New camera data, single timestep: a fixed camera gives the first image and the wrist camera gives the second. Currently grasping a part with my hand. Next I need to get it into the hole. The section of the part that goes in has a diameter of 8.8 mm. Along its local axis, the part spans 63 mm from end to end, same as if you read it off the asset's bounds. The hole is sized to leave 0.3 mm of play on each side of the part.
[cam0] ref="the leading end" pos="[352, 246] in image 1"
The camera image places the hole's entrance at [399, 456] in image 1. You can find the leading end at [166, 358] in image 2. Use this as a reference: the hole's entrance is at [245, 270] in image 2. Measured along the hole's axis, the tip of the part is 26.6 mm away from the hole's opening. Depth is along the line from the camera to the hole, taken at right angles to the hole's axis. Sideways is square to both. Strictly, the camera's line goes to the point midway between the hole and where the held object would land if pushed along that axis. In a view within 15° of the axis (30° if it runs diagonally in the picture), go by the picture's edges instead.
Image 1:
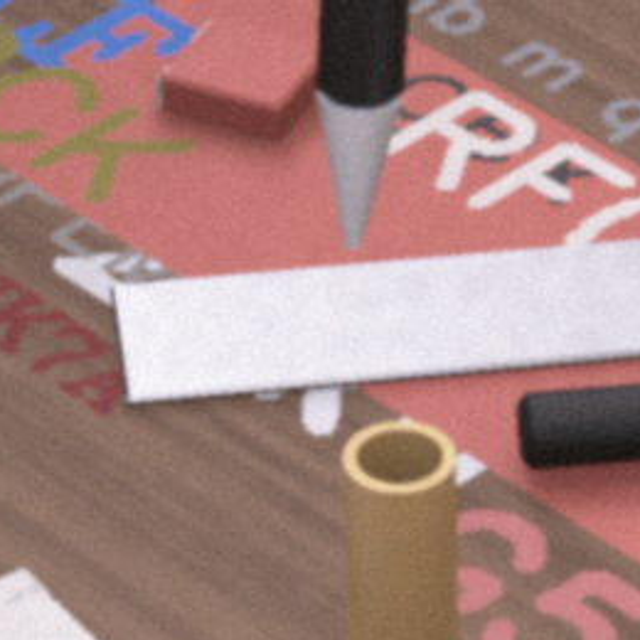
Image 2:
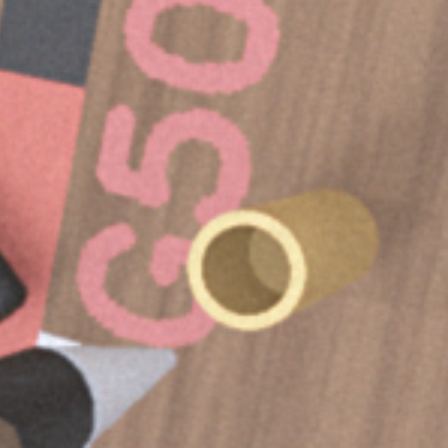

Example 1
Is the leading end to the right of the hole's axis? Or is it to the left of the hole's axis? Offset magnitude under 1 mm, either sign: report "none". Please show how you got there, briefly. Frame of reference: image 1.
Leading end at [352, 246], hole at [399, 456]
Gap along the axis ≈ 26.6 mm
Pushed straight in, it lands at [358, 448]
Its miss has a component of 41.0 px to the left
Scale that way ≈ 9.47 px/mm
Offset = 41.0 / 9.47 = 4.3 mm
Answer: Left
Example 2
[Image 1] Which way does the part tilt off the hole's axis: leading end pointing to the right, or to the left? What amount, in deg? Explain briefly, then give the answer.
Leading end at [352, 246]
20 mm back along its center line: [361, 67]
If it were straight, that would be at [348, 85]
The difference has a component of 13.5 px to the right
At about 9.97 px/mm, that's 13.5 / 9.97 = 1.4 mm
Its back end leans asin(1.4 / 20) = 4° that way, so its leading end points to the left
Answer: 4° left
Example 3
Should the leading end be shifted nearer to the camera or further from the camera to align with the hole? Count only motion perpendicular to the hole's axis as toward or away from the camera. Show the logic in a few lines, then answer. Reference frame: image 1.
Image 1: leading end at [352, 246], hole at [399, 456]
Image 2: leading end at [166, 358], hole at [245, 270]
Let g be the gap along the axis, d the offset away from image 1's camera, and s the offset to the right in image 1
s ≈ -4.3 mm
In image 1 it looks 21.7 mm out along the axis: 0.78 g + 0.63 d = 21.7
In image 2 it looks 8.9 mm out along the axis: 0.31 g + 0.93 d + 0.19 s = 8.9
Solving: g = 26.5 mm, d = 1.6 mm
Answer: Nearer
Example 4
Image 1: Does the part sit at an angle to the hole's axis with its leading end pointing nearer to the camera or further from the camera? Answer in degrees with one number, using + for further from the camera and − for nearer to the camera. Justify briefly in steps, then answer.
Leading end at [352, 246]
20 mm back along its center line: [361, 67]
If it were straight, that would be at [348, 85]
The difference has a component of 21.0 px further from the camera
At about 5.71 px/mm, that's 21.0 / 5.71 = 3.7 mm
Its back end leans asin(3.7 / 20) = 11° that way, so its leading end points nearer to the camera
Answer: -11
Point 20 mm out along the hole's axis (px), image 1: [396, 305]
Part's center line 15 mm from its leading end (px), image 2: [67, 396]
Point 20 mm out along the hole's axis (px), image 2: [179, 295]
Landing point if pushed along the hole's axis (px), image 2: [257, 314]
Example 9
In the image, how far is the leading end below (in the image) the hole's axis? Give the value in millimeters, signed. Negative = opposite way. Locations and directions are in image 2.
4.5
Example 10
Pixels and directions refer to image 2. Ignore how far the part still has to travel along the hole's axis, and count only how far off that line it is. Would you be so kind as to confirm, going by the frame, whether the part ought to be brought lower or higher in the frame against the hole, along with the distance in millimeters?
Higher, 4.5 mm
